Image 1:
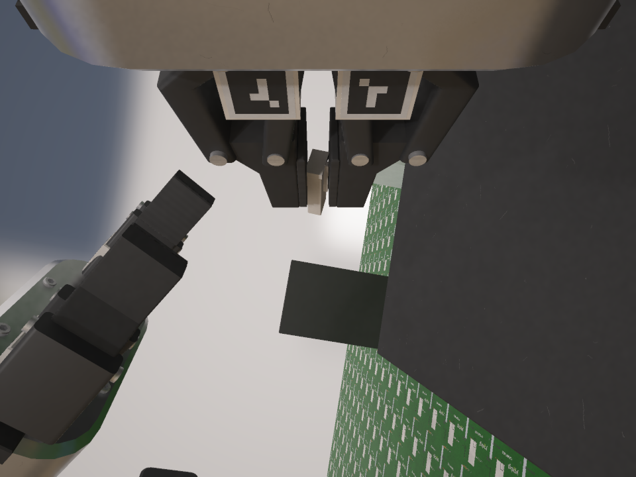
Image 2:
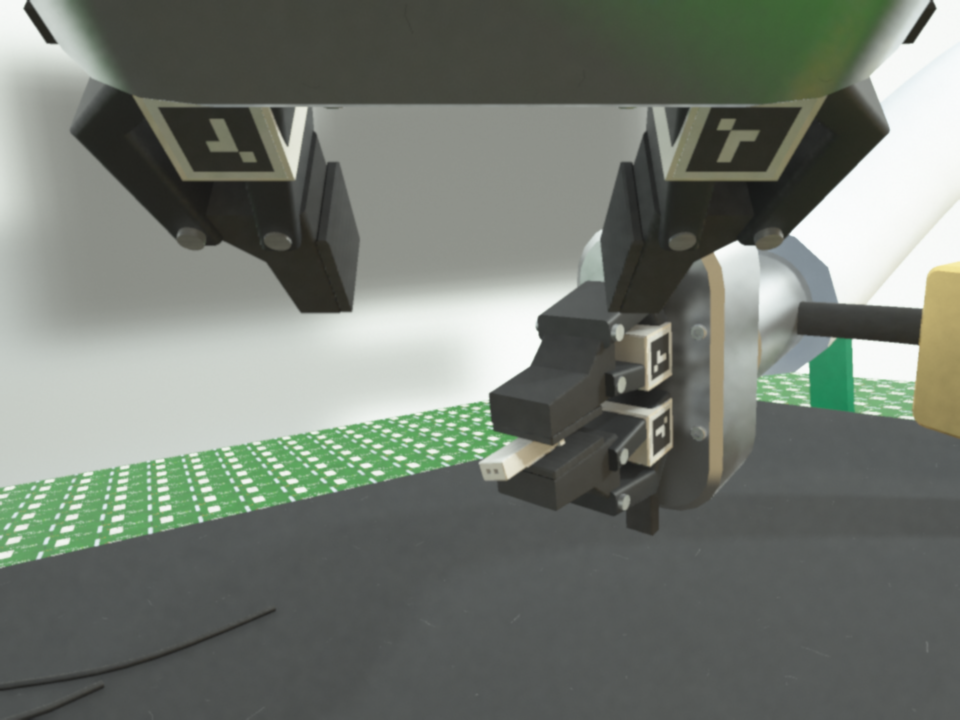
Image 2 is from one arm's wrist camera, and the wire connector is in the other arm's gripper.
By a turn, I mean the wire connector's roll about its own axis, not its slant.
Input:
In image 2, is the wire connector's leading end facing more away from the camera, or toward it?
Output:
toward

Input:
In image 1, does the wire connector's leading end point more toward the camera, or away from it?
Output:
away

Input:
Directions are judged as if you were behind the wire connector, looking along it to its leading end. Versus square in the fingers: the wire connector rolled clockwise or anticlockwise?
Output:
clockwise

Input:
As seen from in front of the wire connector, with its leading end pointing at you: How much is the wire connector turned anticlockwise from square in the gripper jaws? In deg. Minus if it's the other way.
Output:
14

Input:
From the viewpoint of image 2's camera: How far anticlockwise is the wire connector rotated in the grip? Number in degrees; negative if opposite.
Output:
14
